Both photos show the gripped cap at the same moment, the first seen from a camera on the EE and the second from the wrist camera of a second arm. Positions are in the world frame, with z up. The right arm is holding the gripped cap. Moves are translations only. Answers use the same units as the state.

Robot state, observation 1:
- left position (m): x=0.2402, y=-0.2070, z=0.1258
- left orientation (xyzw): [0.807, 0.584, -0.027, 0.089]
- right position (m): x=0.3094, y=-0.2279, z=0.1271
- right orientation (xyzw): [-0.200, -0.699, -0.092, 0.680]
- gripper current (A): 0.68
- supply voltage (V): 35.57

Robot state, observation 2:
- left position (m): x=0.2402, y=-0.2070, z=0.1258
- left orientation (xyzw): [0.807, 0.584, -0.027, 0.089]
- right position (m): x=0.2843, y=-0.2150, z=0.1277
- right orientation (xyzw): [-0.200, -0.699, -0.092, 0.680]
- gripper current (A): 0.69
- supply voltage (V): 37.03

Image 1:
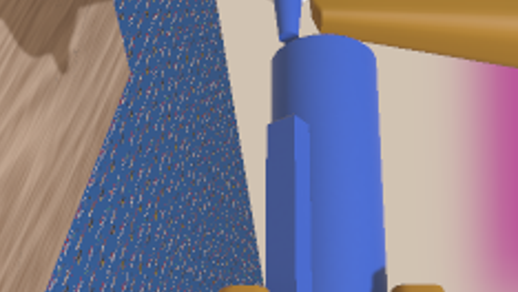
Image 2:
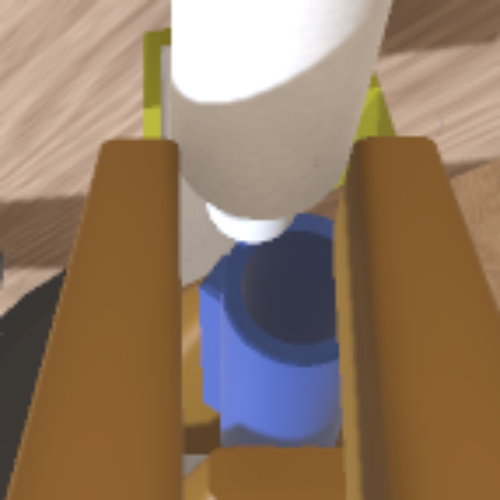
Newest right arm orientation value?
[-0.200, -0.699, -0.092, 0.680]

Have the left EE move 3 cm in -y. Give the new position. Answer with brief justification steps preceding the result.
Now at x=0.2402, y=-0.2070, z=0.1258
Move by x=0.0000, y=-0.0300, z=0.0000
x: 0.2402 + 0.0000 = 0.2402
y: -0.2070 - 0.0300 = -0.2370
z: 0.1258 + 0.0000 = 0.1258
Answer: x=0.2402, y=-0.2370, z=0.1258

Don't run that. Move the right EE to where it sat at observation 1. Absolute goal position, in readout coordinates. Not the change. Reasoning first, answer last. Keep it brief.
Now at x=0.2843, y=-0.2150, z=0.1277
Move by x=0.0251, y=-0.0129, z=-0.0006
x: 0.2843 + 0.0251 = 0.3094
y: -0.2150 - 0.0129 = -0.2279
z: 0.1277 - 0.0006 = 0.1271
Answer: x=0.3094, y=-0.2279, z=0.1271
